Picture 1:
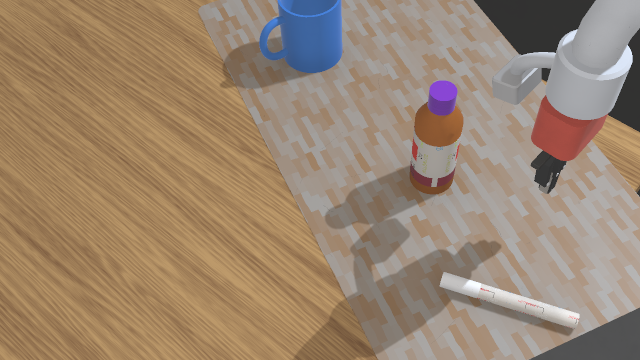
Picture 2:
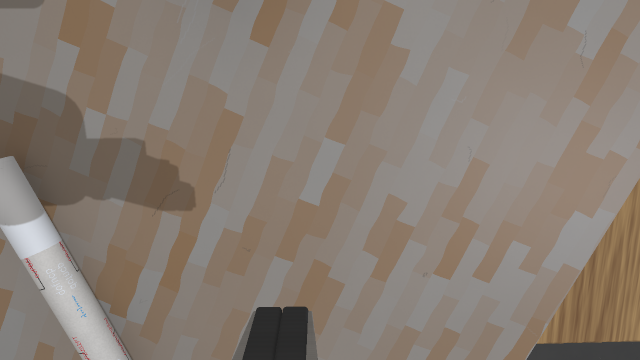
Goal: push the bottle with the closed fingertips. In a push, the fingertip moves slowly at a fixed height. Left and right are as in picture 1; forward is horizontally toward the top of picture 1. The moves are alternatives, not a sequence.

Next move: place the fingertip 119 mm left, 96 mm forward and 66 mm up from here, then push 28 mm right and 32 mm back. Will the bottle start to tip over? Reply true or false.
true

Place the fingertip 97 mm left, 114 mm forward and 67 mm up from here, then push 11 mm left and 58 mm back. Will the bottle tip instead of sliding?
Yes
